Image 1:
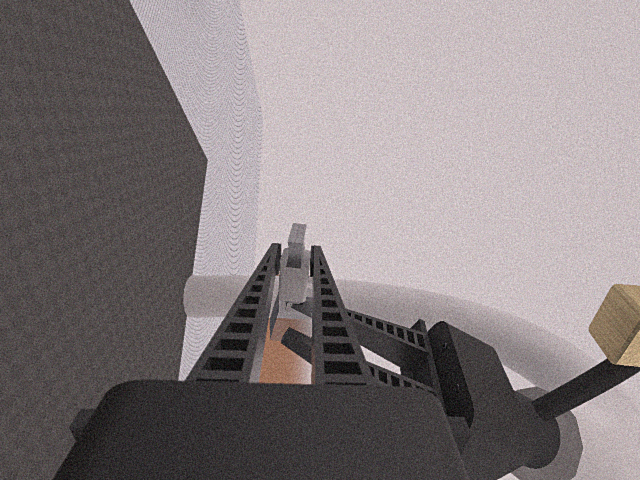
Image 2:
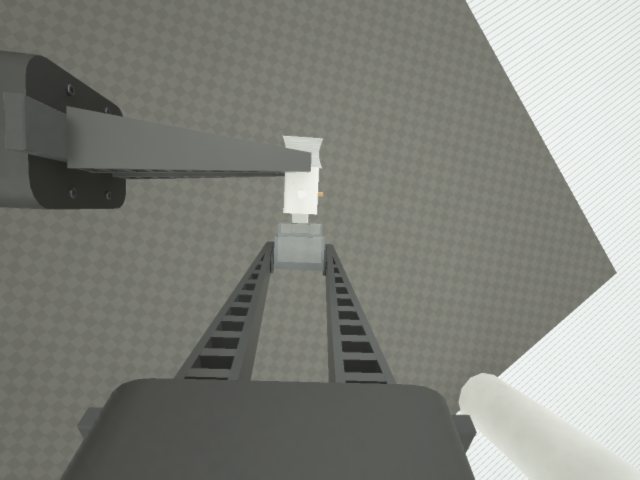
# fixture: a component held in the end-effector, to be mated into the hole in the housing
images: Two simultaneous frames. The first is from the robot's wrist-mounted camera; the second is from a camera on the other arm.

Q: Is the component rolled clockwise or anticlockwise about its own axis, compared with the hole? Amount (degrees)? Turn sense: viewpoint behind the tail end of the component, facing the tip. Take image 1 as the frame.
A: 2 degrees anticlockwise

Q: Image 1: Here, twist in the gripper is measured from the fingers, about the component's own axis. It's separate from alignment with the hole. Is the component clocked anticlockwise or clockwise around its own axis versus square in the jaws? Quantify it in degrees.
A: 4 degrees clockwise

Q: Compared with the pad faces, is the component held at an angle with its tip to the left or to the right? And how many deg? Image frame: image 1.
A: 1 degree left

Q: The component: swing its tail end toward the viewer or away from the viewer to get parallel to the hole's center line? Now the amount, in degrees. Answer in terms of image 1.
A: 0 degrees

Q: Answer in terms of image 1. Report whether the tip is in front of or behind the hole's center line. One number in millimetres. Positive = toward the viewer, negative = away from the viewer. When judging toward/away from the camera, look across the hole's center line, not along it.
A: 0

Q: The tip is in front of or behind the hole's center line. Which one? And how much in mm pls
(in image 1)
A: 0 mm

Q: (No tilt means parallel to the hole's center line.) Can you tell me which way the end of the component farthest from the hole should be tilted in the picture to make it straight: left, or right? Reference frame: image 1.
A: Left
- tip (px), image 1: (292, 298)
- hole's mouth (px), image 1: (295, 298)
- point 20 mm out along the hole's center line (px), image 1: (295, 272)
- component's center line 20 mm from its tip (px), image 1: (294, 272)
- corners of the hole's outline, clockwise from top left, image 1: (288, 292), (304, 294), (302, 305), (285, 303)
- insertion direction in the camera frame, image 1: [-0.07, 0.87, 0.49]
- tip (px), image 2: (299, 222)
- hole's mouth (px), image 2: (300, 223)
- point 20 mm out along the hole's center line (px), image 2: (301, 187)
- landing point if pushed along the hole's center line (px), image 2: (299, 223)
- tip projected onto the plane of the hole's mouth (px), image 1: (292, 299)

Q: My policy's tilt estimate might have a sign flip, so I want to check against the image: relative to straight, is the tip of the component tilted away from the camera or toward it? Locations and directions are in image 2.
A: The tip is tilted away from the camera.

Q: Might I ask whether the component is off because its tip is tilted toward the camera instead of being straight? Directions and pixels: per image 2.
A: No

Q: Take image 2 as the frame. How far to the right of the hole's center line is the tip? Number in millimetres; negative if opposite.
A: -1

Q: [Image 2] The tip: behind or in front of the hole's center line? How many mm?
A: 1 mm behind

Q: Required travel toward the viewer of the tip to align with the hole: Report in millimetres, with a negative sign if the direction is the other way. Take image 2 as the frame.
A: 1
